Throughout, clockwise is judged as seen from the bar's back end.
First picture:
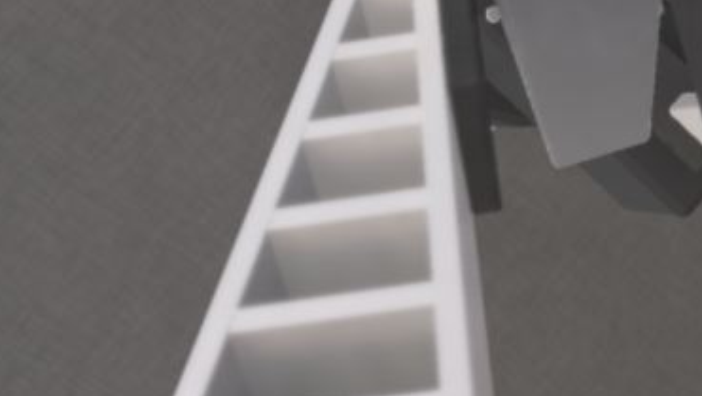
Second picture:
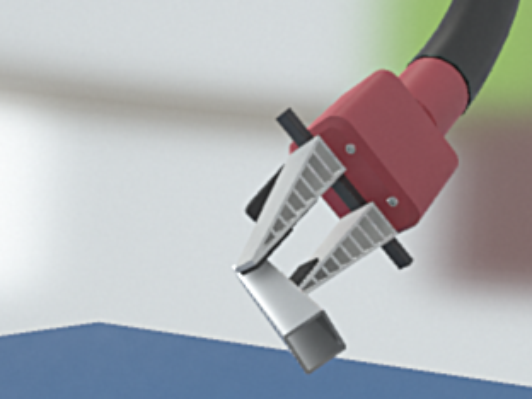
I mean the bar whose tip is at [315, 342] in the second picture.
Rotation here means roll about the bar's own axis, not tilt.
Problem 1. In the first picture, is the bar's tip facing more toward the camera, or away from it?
away

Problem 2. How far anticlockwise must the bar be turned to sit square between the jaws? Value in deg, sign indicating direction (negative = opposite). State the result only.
-9
